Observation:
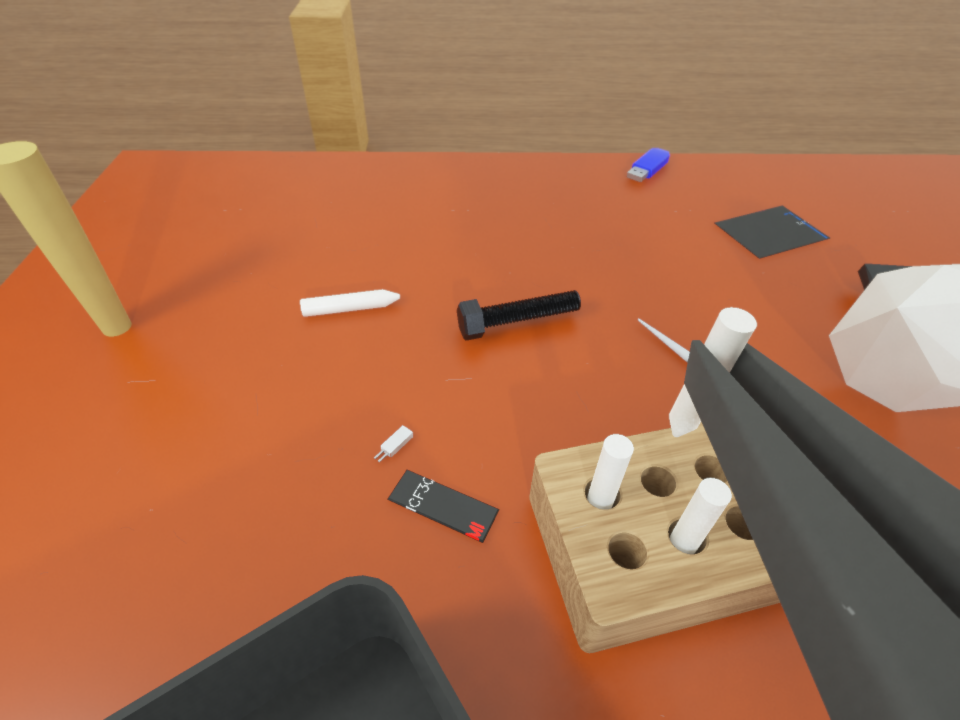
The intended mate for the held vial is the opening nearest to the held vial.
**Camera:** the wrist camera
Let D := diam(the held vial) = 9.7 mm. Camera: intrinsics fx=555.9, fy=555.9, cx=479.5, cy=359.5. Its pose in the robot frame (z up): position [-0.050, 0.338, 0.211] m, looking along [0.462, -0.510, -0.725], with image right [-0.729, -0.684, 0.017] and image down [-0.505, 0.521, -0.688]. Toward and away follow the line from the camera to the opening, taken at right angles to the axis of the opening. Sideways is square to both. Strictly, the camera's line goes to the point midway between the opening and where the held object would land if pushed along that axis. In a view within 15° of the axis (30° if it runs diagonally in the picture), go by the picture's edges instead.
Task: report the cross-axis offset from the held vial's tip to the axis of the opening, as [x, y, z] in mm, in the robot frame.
[-1.3, -0.2, 0.0]
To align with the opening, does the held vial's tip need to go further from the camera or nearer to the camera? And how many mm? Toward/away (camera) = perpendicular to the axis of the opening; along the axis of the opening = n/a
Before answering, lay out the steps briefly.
Tip at (675, 434), opening at (658, 480)
Gap along the axis ≈ 28.4 mm
Pushed straight in, it lands at (655, 478)
Its miss has a component of 0.0 px further from the camera
Scale that way ≈ 2.15 px/mm
Offset = 0.0 / 2.15 = 0.0 mm
Answer: 0.0 mm
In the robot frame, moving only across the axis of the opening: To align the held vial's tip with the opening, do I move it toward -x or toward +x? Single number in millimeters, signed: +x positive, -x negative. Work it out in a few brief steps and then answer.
Move to the right ≈ 1.3 mm, along [-0.98, -0.19, 0.00]
Move further from the camera ≈ 0.0 mm, along [0.19, -0.98, 0.00]
x: 1.3 × -0.98 + 0.0 × 0.19 = -1.3 mm
Answer: -1.3
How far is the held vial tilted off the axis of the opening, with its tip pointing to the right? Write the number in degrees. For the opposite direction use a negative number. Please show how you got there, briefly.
Tip at (675, 434)
50 mm back along its center line: (732, 329)
If it were straight, that would be at (725, 327)
The difference has a component of 7.7 px to the right
At about 3.9 px/mm, that's 7.7 / 3.9 = 2.0 mm
Its upper end leans asin(2.0 / 50) = 2° that way, so its tip points to the left
Answer: -2
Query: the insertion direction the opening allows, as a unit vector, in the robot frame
[0.00, 0.00, -1.00]
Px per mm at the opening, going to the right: 2.8
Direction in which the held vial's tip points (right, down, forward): [-0.05, 0.67, 0.74]
